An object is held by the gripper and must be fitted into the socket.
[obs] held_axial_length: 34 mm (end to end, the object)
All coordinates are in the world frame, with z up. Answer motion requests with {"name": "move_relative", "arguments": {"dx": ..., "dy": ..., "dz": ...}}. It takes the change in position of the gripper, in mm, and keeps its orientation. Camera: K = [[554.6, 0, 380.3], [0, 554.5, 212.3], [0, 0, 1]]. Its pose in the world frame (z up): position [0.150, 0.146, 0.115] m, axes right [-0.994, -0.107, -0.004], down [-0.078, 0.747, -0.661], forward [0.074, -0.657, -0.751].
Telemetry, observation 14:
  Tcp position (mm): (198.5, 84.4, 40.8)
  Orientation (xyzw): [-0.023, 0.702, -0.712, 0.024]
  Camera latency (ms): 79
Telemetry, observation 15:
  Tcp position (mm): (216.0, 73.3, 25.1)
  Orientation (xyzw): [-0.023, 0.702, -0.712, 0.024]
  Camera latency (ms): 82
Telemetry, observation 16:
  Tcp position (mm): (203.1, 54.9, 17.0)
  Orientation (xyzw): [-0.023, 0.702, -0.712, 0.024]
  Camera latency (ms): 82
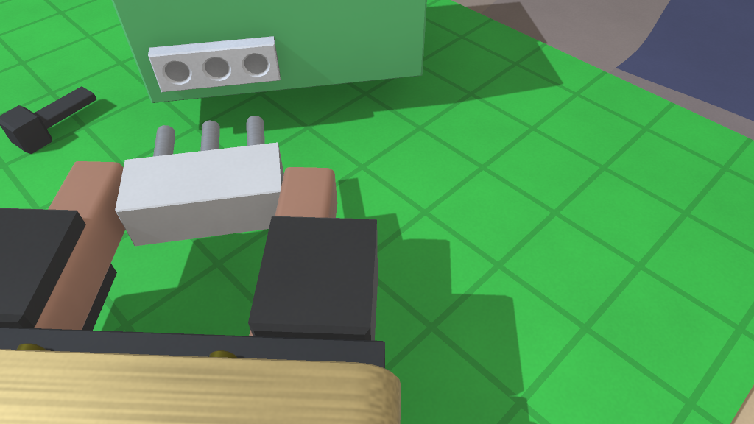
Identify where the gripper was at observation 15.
(216.0, 73.3, 25.1)

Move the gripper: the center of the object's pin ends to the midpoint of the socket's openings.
{"name": "move_relative", "arguments": {"dx": 7.0, "dy": -27.6, "dz": -0.3}}

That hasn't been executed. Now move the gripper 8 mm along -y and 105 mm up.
{"name": "move_relative", "arguments": {"dx": 0.0, "dy": -8.0, "dz": 105.0}}
